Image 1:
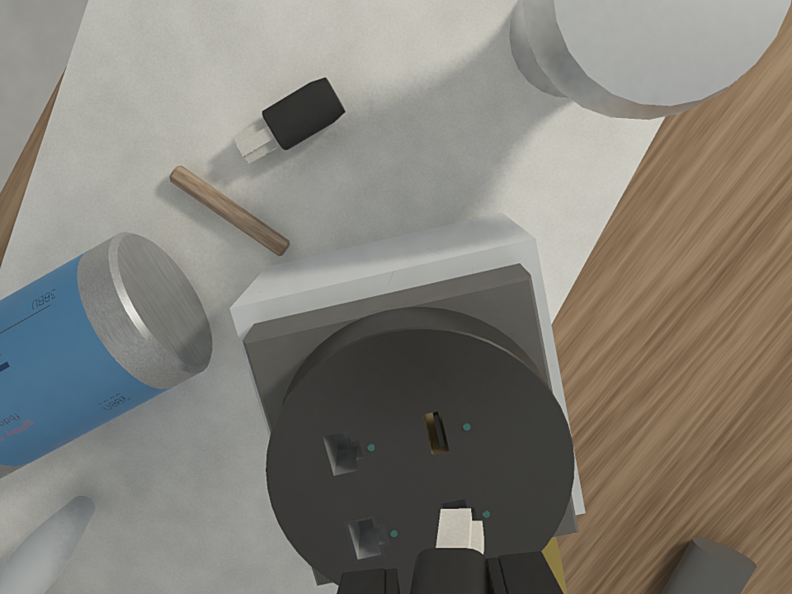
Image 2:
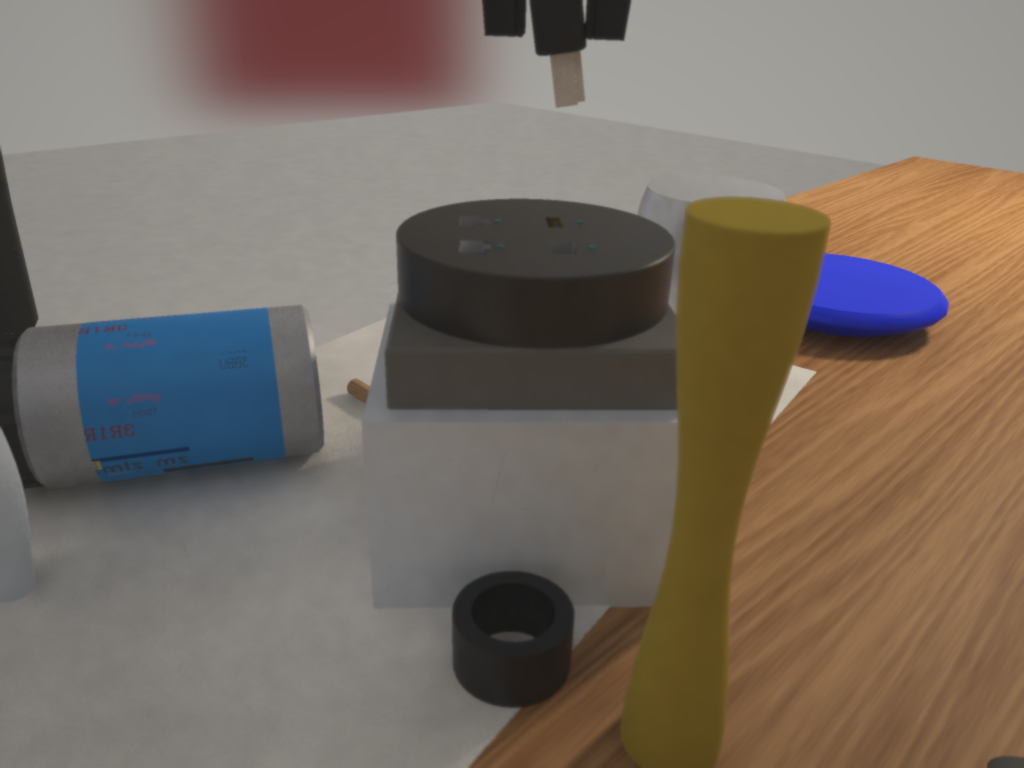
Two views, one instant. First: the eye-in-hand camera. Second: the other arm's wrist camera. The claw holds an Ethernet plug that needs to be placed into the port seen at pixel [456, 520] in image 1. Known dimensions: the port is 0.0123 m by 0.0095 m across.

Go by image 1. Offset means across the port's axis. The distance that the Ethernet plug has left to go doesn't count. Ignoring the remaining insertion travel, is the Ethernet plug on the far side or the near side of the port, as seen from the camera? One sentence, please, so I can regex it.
It is on the near side.
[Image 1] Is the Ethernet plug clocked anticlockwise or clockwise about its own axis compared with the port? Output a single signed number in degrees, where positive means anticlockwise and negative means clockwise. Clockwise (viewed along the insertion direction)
-6
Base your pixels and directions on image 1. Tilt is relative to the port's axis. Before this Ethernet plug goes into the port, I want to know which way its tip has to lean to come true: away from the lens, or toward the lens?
Away from the lens
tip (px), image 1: [458, 529]
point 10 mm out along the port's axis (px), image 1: [460, 541]
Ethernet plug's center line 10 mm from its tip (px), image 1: [455, 561]
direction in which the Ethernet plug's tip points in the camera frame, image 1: [0.14, -0.35, 0.92]
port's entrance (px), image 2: [563, 247]
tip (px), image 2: [566, 101]
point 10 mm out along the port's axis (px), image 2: [565, 214]
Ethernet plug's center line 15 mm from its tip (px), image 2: [561, 49]
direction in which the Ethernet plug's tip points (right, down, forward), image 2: [0.14, 0.84, 0.52]
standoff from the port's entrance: 38 mm
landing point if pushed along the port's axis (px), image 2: [559, 226]
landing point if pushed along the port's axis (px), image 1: [444, 448]
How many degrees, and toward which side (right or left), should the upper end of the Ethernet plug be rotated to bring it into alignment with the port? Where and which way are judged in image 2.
9° to the right
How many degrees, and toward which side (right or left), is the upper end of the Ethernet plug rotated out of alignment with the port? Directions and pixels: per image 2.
9° to the left
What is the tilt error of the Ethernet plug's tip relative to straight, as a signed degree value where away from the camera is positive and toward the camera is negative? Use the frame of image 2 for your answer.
+5°
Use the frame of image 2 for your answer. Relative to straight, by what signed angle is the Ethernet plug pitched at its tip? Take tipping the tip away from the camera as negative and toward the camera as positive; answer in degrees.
-5°
